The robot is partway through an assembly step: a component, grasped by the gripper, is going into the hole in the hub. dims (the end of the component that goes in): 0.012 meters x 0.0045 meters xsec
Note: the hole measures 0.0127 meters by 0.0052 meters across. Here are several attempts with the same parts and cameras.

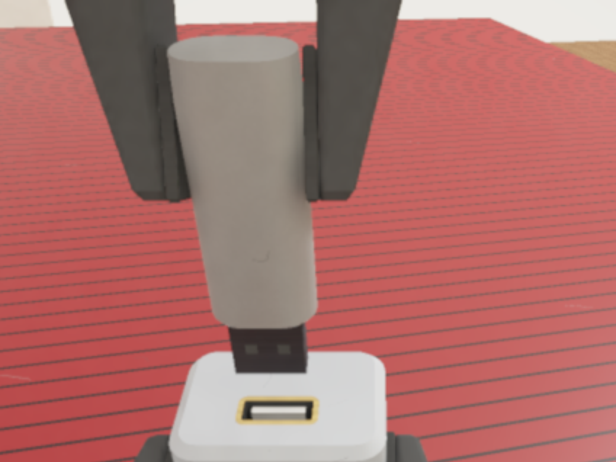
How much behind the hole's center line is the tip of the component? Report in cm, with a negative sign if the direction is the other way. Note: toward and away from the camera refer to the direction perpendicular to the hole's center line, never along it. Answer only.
0.00

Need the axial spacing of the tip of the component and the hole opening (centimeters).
1.06 cm

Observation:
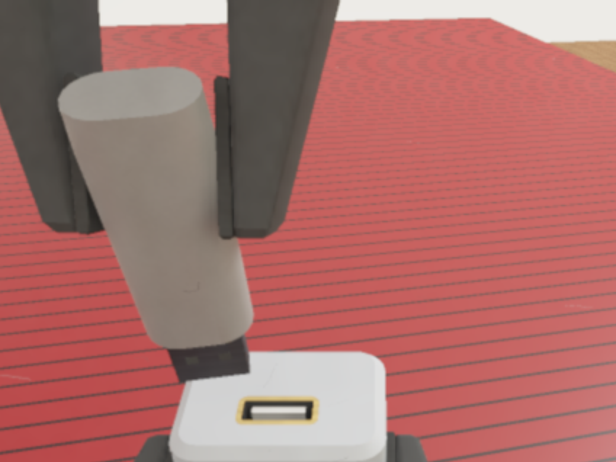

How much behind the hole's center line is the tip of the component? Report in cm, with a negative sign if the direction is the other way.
0.24

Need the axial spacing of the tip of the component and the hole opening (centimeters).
1.00 cm

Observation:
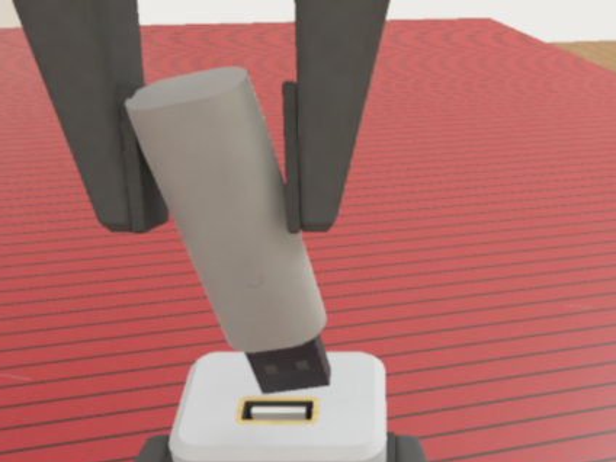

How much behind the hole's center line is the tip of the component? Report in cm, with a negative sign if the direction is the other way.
-0.12

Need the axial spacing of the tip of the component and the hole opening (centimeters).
0.74 cm

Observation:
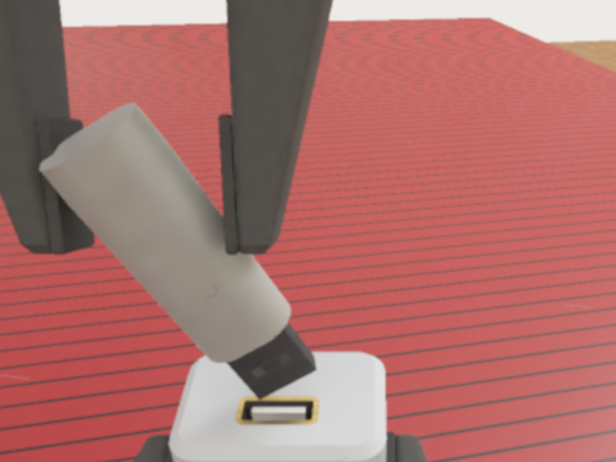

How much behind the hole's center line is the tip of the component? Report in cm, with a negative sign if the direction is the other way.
0.37

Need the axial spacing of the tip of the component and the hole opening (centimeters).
0.41 cm

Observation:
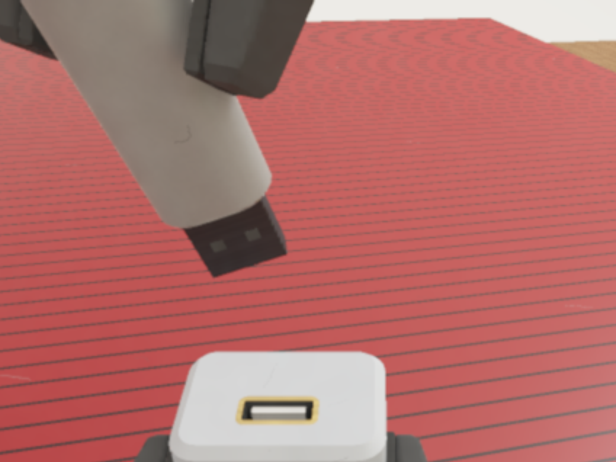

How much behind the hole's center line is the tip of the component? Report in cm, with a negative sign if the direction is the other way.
0.16

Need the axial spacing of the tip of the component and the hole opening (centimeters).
3.15 cm

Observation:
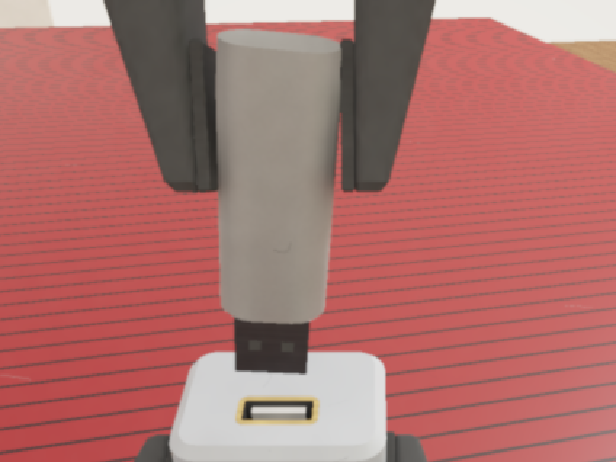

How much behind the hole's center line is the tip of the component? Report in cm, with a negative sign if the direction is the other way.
0.01

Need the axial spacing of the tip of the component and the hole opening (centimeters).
1.06 cm

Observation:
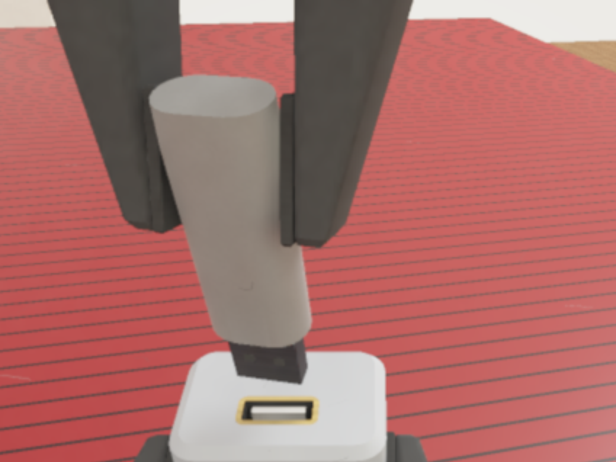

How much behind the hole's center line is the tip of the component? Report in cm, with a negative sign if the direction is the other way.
0.32

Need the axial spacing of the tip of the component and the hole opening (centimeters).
0.64 cm

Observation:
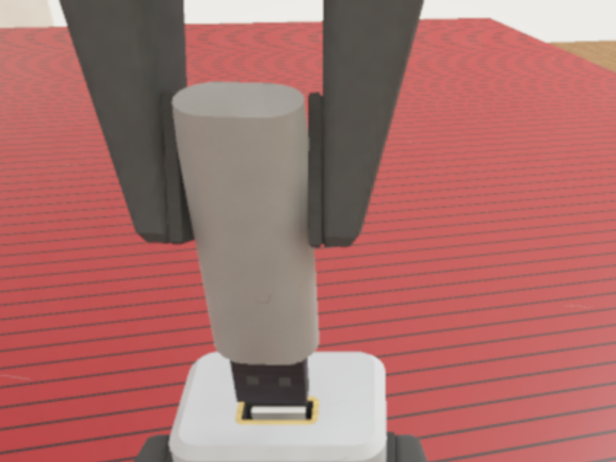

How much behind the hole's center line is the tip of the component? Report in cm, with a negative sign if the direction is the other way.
-0.25

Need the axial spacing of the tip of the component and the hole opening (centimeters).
0.63 cm
